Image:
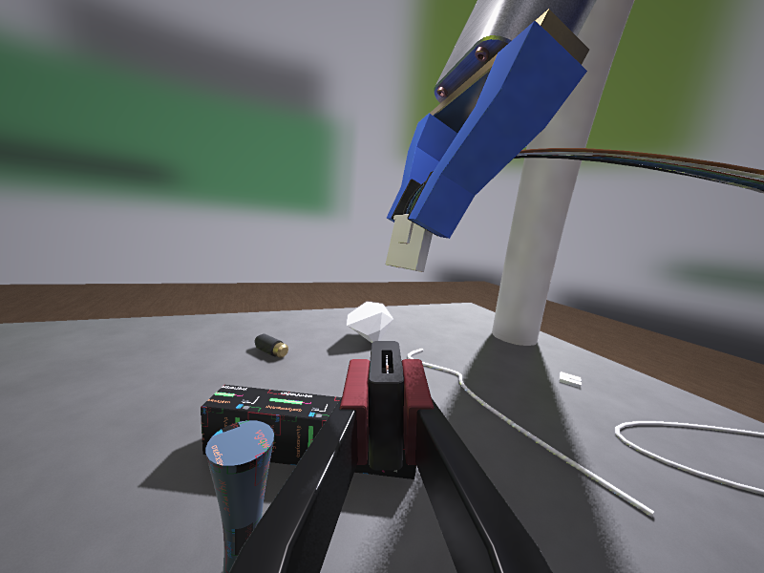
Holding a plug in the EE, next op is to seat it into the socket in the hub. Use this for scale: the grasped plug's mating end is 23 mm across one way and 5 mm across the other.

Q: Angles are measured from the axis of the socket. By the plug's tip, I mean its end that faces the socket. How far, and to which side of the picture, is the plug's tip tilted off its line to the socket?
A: 12.0° to the left

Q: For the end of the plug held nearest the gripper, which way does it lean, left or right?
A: right

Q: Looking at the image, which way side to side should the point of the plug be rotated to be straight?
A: Right

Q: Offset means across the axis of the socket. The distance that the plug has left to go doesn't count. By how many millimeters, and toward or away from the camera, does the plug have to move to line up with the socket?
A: 4.7 mm toward the camera.

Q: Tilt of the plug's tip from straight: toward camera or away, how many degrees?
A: Toward, 9.4°

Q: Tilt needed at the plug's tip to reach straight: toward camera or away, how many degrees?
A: Away, 9.4°

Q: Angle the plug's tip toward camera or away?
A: away

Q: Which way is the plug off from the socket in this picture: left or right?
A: right
